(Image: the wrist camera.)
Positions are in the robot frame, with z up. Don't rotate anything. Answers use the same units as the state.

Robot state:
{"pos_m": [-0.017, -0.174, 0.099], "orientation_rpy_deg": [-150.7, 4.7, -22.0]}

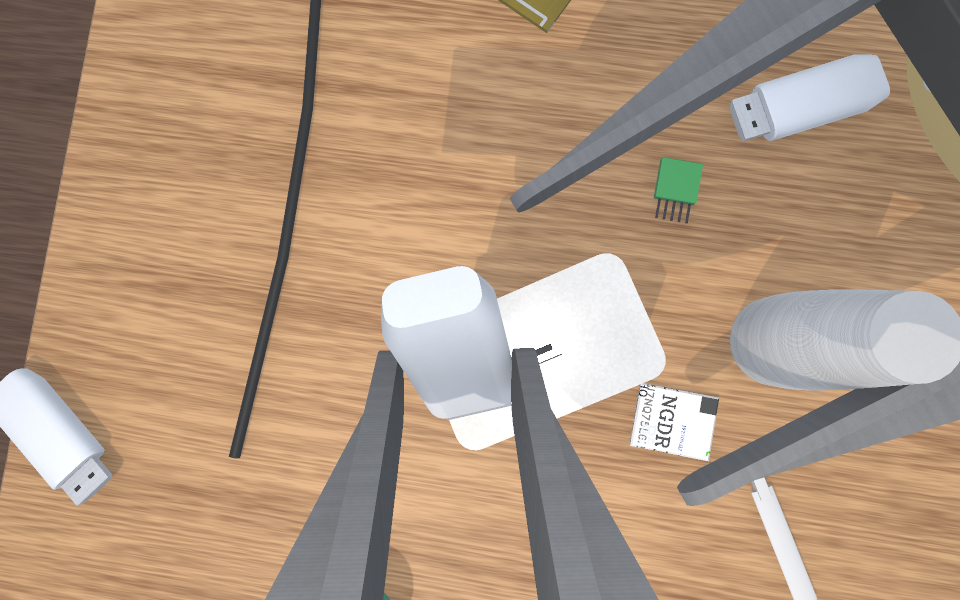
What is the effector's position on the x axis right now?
-0.017
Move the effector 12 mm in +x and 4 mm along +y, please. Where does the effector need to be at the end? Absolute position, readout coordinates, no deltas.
[-0.005, -0.170, 0.099]
